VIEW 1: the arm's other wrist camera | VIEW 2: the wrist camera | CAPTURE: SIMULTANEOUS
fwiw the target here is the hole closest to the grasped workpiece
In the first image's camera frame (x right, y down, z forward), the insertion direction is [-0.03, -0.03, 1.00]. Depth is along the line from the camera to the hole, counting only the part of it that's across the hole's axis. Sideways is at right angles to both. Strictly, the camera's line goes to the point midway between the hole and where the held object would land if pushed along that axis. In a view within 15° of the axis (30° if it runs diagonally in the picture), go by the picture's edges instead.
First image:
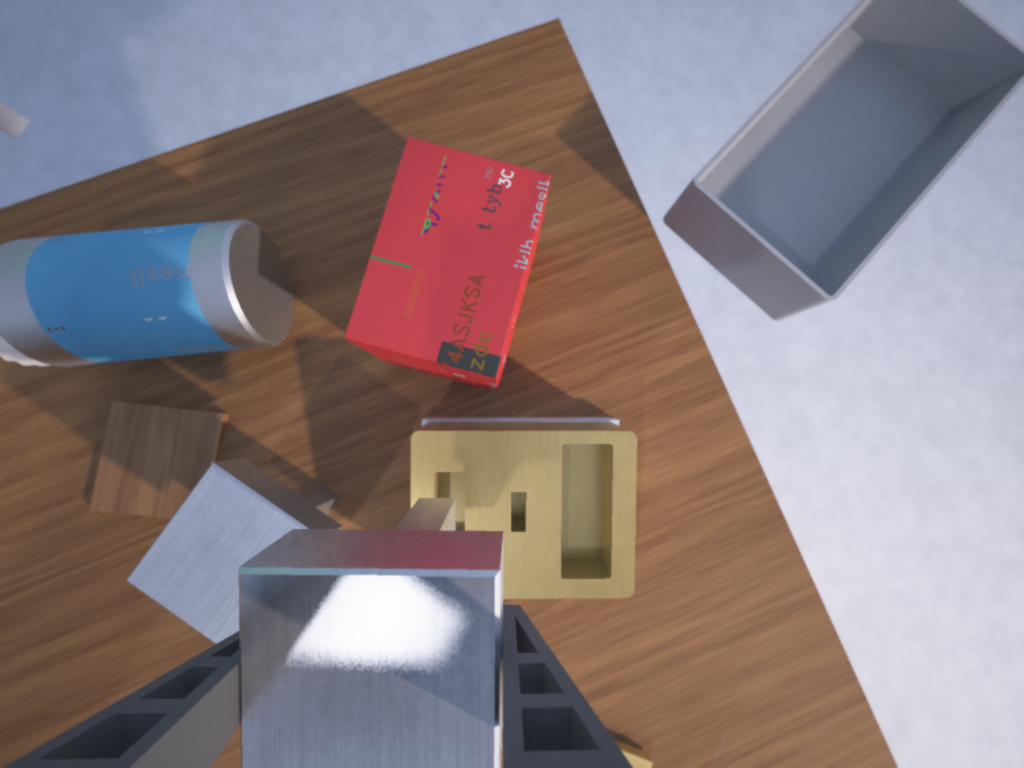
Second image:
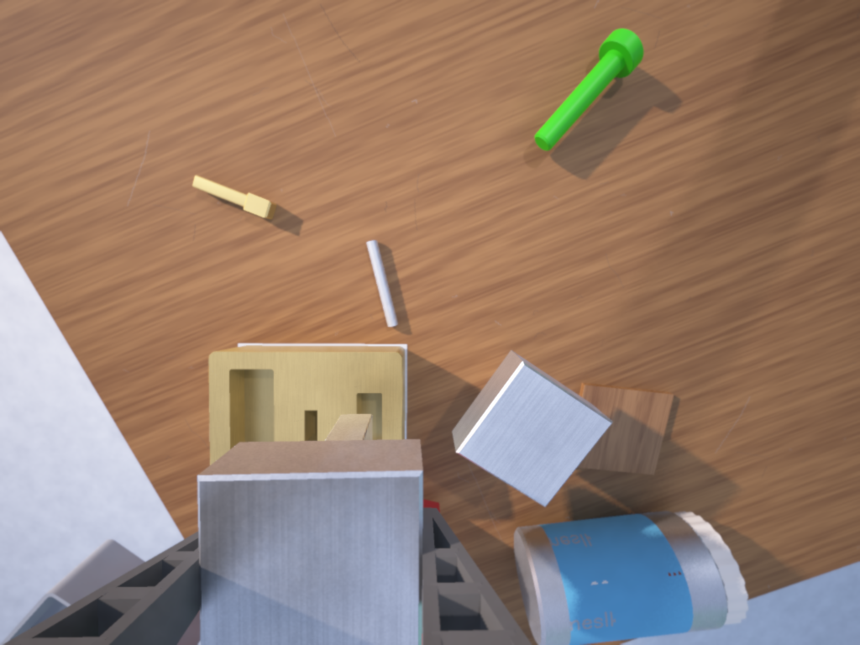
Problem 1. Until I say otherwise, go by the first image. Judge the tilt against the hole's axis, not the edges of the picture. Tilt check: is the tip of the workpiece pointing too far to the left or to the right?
right

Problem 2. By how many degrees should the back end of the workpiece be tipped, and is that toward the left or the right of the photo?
2°, toward the right.
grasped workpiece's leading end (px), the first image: (436, 547)
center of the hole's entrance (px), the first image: (449, 512)
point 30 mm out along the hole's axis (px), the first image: (441, 536)
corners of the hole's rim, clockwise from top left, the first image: (434, 471), (465, 471), (464, 551), (434, 552)
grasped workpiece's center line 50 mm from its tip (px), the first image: (402, 624)
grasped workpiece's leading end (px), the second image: (356, 455)
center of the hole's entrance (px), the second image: (369, 426)
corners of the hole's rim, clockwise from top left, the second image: (356, 393), (382, 393), (382, 460), (356, 460)
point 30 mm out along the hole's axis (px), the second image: (360, 446)
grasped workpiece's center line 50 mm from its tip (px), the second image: (334, 519)
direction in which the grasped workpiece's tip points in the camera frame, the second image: [-0.06, -0.04, 1.00]
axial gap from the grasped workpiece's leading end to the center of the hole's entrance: 41 mm
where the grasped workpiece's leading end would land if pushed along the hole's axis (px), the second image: (369, 426)
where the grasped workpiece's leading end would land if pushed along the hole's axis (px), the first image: (449, 512)
